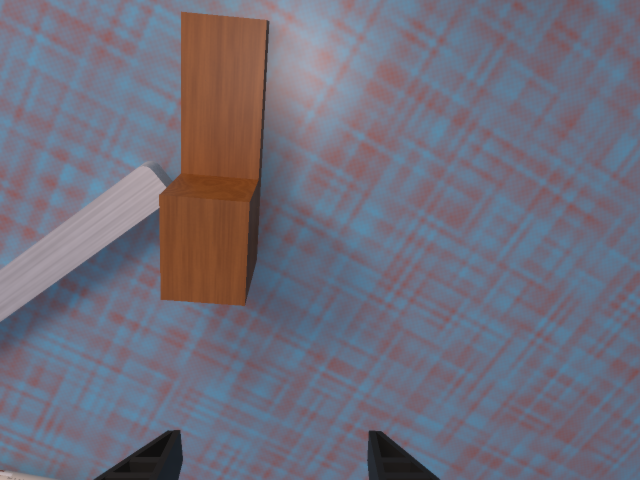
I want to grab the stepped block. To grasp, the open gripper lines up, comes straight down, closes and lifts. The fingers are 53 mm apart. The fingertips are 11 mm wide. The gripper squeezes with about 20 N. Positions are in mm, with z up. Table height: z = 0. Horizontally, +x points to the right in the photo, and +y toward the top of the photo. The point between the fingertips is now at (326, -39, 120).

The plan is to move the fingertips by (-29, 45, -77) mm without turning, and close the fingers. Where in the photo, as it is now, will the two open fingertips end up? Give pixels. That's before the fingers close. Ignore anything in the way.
(142, 214) and (278, 215)

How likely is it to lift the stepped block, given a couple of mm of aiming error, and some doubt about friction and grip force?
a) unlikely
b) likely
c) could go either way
b

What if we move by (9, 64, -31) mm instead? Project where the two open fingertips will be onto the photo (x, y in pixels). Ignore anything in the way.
(217, 198) and (395, 199)

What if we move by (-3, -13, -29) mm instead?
(196, 416) and (350, 416)

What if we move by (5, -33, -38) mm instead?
(227, 445) and (369, 445)
